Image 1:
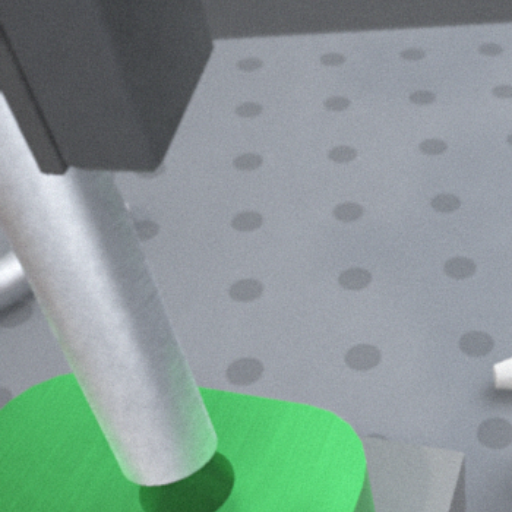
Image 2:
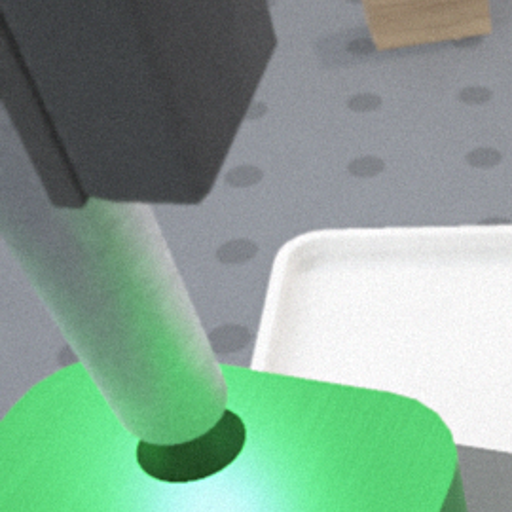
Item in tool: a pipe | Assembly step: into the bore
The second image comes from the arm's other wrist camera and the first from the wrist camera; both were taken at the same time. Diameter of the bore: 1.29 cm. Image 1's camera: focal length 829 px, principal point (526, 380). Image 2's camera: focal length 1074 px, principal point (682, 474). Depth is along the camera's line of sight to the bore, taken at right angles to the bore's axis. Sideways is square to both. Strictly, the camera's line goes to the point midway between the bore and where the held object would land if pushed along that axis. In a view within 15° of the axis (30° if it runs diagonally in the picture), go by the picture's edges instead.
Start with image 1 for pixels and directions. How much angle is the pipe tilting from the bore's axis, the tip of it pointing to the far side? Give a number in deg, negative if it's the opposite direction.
-14.7

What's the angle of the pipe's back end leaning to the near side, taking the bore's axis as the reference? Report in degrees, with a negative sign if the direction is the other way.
-14.7
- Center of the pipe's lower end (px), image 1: (170, 452)
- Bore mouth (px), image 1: (187, 484)
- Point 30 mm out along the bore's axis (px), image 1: (114, 340)
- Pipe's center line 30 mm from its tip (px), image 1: (81, 251)
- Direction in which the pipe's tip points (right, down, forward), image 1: [0.07, 0.80, 0.60]
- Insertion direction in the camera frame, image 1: [-0.04, 0.64, 0.77]
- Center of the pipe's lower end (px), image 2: (172, 398)
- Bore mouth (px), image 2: (191, 442)
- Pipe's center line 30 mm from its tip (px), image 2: (84, 233)
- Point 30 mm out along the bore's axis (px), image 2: (99, 245)
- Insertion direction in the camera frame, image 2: [-0.04, 0.64, 0.77]
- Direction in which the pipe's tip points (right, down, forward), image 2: [-0.15, 0.44, 0.89]
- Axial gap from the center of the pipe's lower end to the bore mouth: 7.9 mm
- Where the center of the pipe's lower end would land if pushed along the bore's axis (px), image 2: (192, 442)
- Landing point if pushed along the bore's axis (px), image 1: (186, 484)

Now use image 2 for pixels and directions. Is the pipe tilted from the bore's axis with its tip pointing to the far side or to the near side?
Far side
